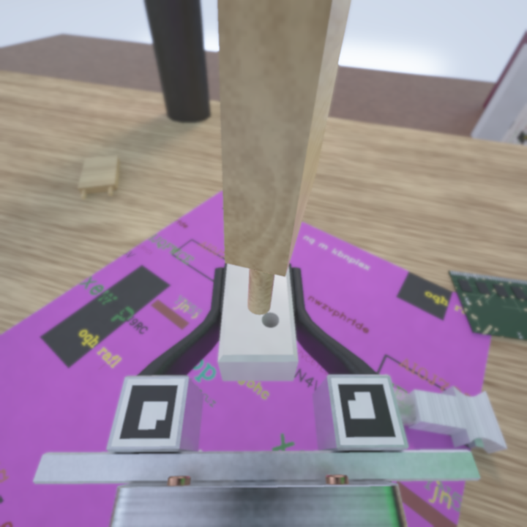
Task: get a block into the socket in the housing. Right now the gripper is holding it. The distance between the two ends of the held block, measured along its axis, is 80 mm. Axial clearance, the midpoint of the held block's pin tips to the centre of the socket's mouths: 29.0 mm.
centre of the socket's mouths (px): (269, 285)
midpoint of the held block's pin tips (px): (275, 262)
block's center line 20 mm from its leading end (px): (286, 172)
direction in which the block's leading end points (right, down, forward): [-0.06, 0.75, 0.66]
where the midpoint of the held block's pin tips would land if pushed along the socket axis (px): (270, 330)

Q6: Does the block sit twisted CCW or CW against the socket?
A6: It sits twisted 16° CW.

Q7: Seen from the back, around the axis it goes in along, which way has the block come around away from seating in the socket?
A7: Clockwise

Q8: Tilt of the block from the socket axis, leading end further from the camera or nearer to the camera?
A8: nearer

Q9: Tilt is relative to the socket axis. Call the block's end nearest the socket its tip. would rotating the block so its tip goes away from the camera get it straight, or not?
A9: yes

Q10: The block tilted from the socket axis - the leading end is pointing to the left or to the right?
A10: left

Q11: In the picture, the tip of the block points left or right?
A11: left

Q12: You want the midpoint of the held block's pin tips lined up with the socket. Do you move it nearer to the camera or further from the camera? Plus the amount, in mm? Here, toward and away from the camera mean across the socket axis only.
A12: 16.4 mm further
